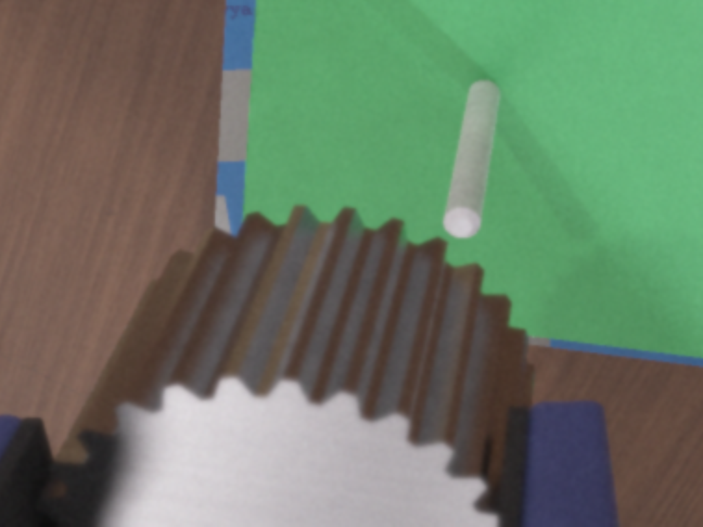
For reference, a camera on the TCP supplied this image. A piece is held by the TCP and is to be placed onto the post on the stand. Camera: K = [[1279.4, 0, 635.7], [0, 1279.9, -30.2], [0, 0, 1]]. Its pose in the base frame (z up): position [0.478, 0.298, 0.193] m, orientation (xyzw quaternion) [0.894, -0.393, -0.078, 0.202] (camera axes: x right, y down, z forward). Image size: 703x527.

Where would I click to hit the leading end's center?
[335, 370]

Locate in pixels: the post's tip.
[461, 227]

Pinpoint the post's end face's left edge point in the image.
[450, 225]

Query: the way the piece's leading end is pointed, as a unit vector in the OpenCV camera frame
[0.00, -0.42, 0.91]

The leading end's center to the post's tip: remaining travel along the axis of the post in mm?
43.9 mm

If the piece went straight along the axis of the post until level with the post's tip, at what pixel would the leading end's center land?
[399, 135]

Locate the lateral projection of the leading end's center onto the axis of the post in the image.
[417, 478]

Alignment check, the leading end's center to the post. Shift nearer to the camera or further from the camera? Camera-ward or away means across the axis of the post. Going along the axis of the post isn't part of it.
Further

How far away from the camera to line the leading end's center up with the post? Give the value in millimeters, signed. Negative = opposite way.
+12.7

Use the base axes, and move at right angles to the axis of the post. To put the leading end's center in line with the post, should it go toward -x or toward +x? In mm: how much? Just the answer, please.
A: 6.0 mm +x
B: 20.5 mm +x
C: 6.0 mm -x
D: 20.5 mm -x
C

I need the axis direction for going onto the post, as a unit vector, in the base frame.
[0.00, 0.00, -1.00]

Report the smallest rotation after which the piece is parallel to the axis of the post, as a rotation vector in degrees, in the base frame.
[1, 1, 0]

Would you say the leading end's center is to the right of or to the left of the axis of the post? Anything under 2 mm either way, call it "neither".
Left

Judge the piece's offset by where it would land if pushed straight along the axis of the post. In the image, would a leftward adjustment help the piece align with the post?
No

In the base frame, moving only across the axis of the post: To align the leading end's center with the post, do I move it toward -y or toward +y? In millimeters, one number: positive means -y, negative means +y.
+15.4
